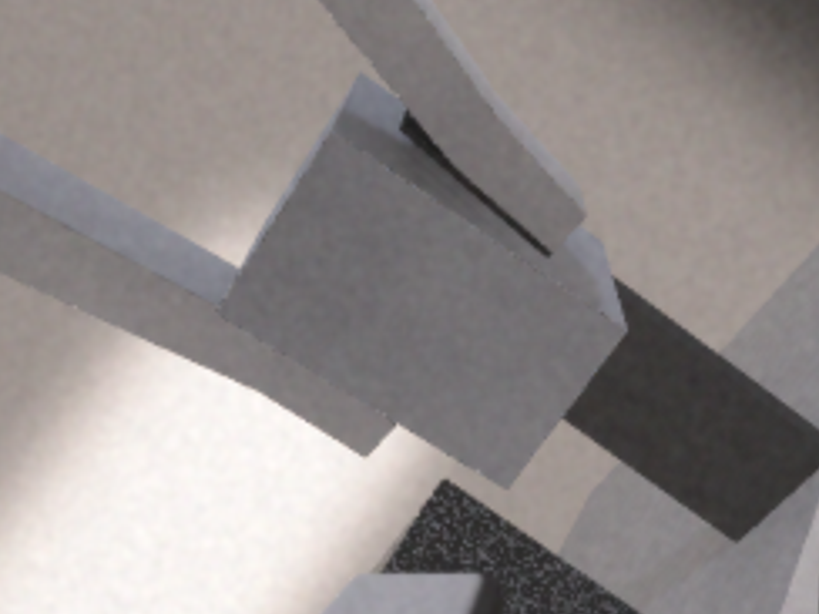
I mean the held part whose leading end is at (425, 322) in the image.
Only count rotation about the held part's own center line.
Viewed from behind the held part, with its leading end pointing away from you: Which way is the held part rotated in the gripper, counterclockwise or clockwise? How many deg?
clockwise, 6.7°
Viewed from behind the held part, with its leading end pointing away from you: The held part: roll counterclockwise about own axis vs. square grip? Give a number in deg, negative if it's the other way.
-6.7
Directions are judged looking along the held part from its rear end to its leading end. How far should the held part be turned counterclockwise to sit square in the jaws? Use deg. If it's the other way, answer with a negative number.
6.7
